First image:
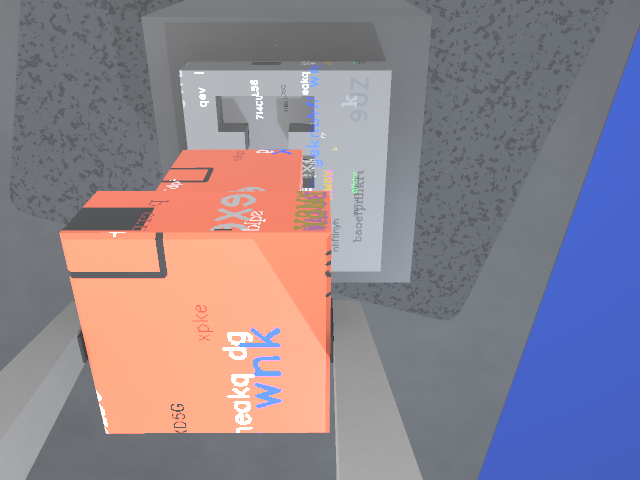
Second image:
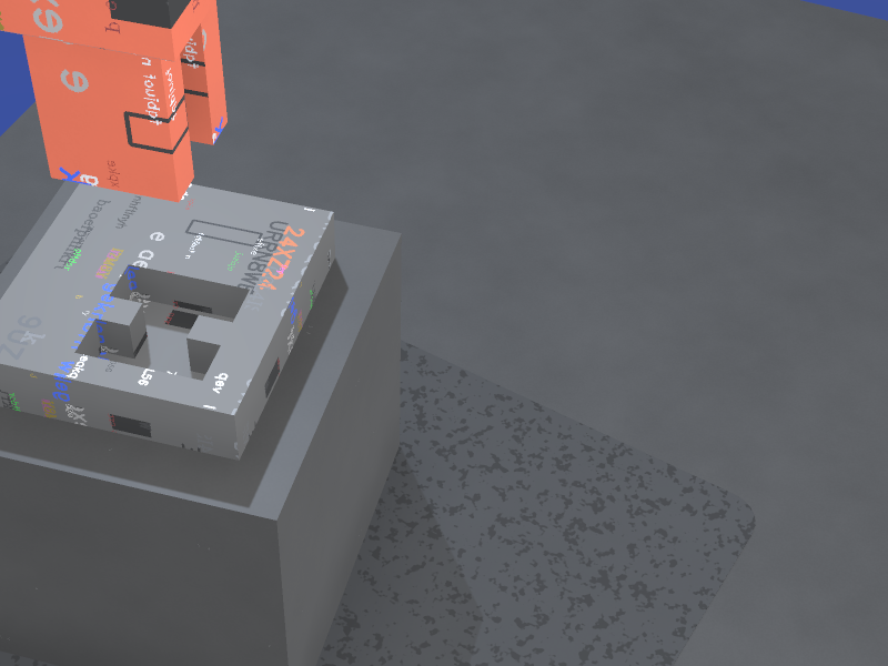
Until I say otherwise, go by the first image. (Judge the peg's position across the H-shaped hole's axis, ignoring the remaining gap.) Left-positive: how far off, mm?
1.4 mm
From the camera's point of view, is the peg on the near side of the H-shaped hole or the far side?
The near side.
